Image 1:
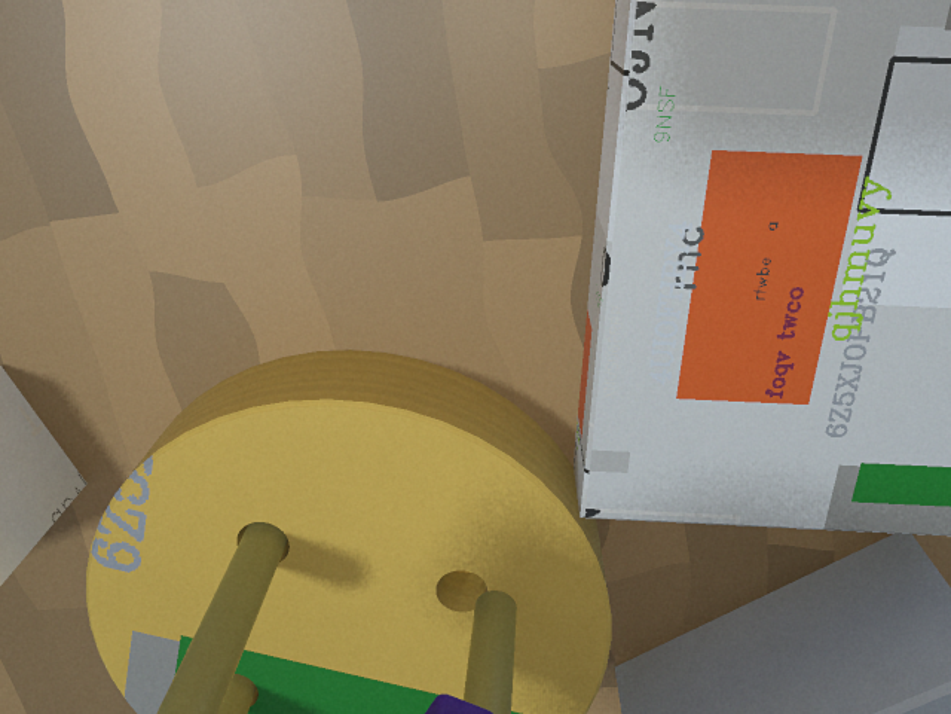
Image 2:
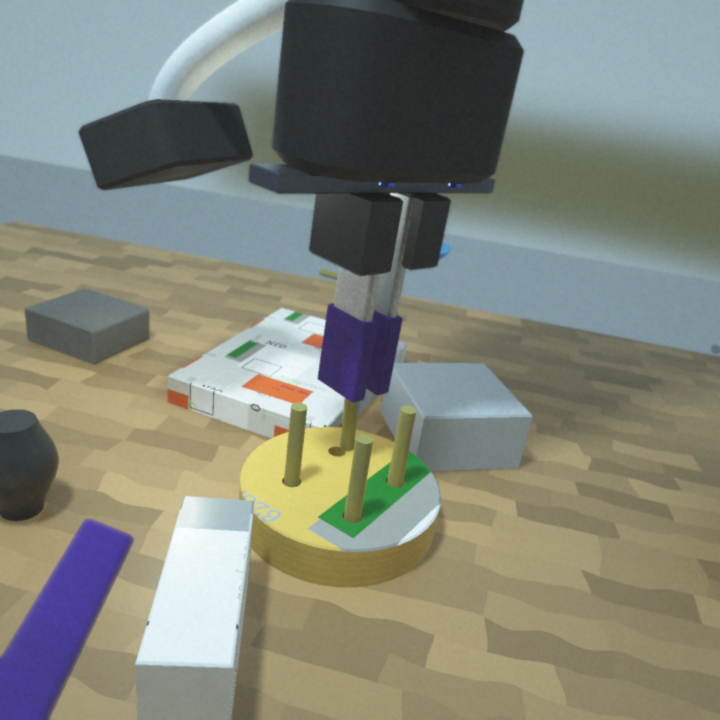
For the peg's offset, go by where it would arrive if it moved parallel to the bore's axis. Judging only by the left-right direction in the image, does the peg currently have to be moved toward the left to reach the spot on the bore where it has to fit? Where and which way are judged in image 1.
Yes
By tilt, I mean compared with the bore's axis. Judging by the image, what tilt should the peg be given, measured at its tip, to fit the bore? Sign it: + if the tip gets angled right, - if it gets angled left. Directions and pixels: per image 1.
-2.4°
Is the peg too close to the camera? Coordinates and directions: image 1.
No.
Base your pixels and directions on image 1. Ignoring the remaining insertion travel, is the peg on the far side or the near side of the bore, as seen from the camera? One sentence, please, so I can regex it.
It is on the far side.
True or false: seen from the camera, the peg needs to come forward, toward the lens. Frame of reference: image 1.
True
